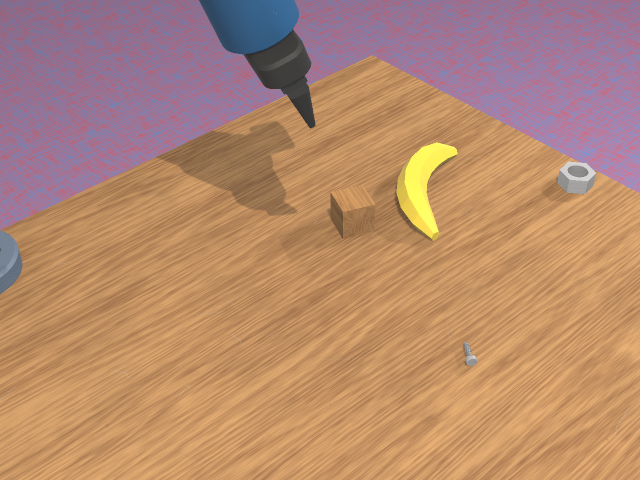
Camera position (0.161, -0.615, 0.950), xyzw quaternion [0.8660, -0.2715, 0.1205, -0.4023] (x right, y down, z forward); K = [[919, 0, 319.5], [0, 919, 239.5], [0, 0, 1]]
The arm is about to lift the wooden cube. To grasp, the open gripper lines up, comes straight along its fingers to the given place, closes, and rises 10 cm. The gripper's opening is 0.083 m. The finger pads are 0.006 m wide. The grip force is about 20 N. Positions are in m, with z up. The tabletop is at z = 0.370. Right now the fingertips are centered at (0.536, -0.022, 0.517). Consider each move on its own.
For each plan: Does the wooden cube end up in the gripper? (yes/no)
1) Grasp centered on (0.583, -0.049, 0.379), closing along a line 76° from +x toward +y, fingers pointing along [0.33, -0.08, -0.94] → yes
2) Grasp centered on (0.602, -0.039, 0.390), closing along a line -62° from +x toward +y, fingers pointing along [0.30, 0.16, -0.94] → no
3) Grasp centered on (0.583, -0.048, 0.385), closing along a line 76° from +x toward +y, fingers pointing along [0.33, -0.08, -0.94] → yes
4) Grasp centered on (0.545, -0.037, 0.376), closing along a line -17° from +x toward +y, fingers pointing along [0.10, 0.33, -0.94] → no
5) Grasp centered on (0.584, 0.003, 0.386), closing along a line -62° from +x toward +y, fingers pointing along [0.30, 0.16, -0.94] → no
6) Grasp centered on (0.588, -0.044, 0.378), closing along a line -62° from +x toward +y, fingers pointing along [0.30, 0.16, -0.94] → yes
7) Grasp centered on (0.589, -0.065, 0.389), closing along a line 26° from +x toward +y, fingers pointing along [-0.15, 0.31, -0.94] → no
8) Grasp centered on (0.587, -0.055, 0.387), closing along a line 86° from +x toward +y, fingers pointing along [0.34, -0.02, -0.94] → yes
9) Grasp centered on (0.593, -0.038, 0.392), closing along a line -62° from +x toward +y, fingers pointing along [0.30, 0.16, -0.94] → no
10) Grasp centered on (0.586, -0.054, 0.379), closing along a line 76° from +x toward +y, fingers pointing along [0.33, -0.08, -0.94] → yes
